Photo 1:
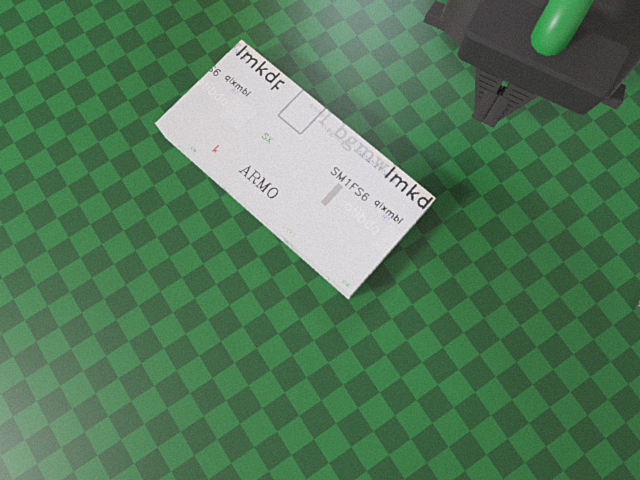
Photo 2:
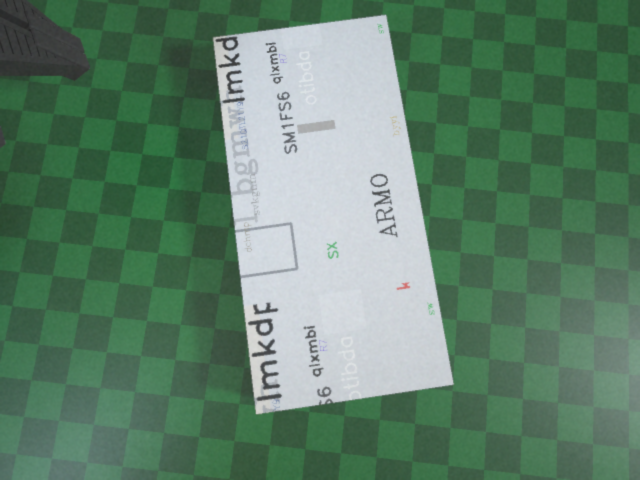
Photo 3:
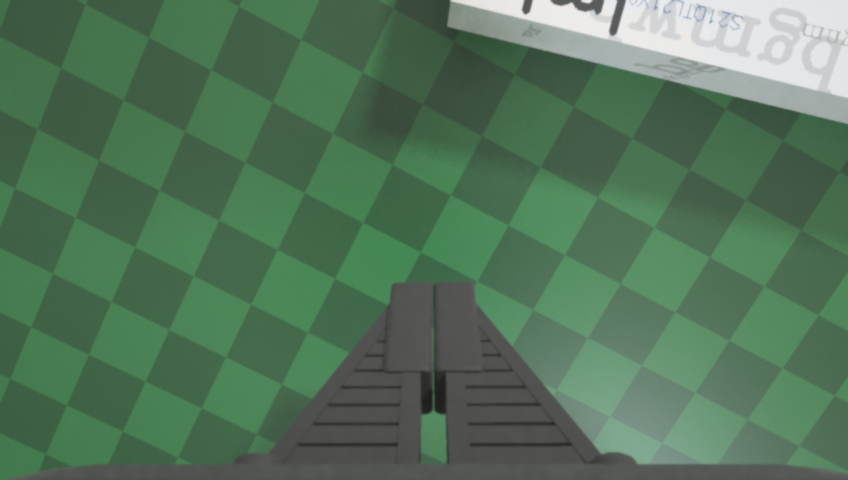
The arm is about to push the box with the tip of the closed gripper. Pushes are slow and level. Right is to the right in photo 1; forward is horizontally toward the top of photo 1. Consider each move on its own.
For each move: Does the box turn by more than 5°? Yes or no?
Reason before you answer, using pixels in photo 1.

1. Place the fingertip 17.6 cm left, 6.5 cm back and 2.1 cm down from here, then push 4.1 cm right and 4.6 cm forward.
Center of mass: [293, 166]
Path: [212, 224] to [276, 158]
Looking along the push, its line passes 1.2 cm left of the center of mass.
Pushing on the left turns it clockwise.
Answer: Yes

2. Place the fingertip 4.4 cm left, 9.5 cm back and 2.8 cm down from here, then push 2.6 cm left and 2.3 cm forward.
Center of mass: [293, 166]
Path: [414, 271] to [374, 237]
The line of the push goes through the center of mass.
That leaves almost no lever to turn it.
Answer: No
